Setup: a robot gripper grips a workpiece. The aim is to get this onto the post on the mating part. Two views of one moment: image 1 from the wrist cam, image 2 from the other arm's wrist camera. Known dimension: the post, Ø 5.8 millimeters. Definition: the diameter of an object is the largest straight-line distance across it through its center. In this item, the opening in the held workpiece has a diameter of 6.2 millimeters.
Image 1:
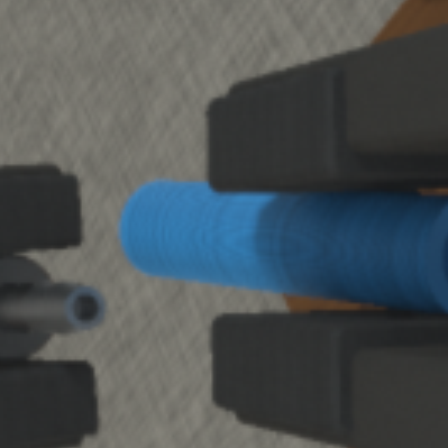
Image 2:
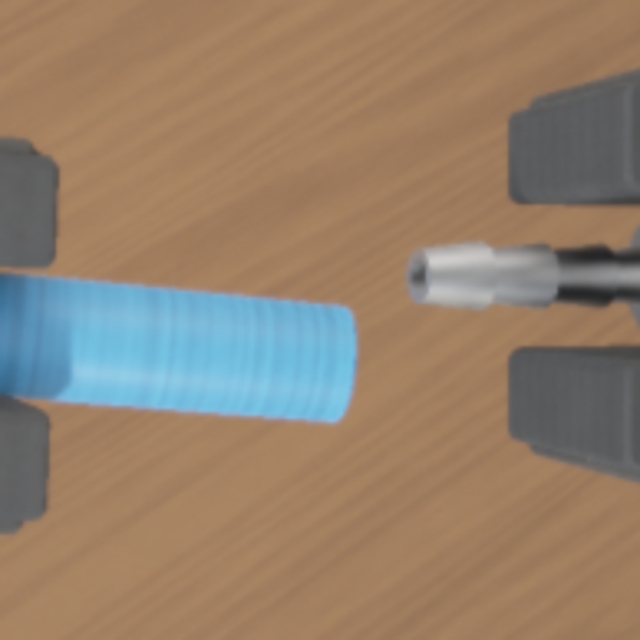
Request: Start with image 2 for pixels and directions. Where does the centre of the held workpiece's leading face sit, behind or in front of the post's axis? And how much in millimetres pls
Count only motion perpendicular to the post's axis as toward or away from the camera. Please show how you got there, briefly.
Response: Image 2: leading end at [341, 364], post at [418, 275]
Image 1: leading end at [158, 228], post at [85, 308]
Let g be the gap along the axis, d the offset away from image 2's camera, and s the offset downward in image 2
s ≈ 7.4 mm
In image 2 it looks 6.6 mm out along the axis: 0.89 g + 0.45 d - 0.01 s = 6.6
In image 1 it looks 7.5 mm out along the axis: 0.36 g + 0.92 d - 0.12 s = 7.5
Solving: g = 3.6 mm, d = 7.7 mm
Answer: 7.7 mm behind
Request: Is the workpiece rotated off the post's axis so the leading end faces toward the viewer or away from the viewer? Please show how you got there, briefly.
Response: If it were straight, the workpiece would be seen about 66° from end-on
It's seen about 75° from end-on
Its rear end leans 75 - 66 = 9° away from the viewer, so its leading end points toward the viewer
Answer: Toward
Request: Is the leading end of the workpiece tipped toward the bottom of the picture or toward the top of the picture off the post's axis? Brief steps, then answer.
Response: Leading end at [341, 364]
20 mm back along its center line: [104, 343]
If it were straight, that would be at [111, 370]
The difference has a component of 27.0 px toward the top of the picture
At about 12.41 px/mm, that's 27.0 / 12.41 = 2.2 mm
Its rear end leans asin(2.2 / 20) = 6° that way, so its leading end points toward the bottom of the picture
Answer: Down
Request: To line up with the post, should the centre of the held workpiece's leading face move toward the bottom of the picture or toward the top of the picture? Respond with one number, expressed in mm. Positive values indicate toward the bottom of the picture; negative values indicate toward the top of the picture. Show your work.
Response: Leading end at [341, 364], post at [418, 275]
Gap along the axis ≈ 3.7 mm
Pushed straight on, it lands at [380, 363]
Its miss has a component of 86.7 px toward the bottom of the picture
Scale that way ≈ 11.79 px/mm
Offset = 86.7 / 11.79 = 7.4 mm
Answer: -7.4
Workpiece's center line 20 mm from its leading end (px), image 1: [277, 239]
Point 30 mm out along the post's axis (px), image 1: [210, 308]
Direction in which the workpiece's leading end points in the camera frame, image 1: [-0.56, -0.07, 0.83]
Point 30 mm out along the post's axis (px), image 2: [54, 275]
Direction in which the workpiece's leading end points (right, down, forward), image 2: [0.94, 0.10, 0.33]
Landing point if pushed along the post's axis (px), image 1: [144, 229]
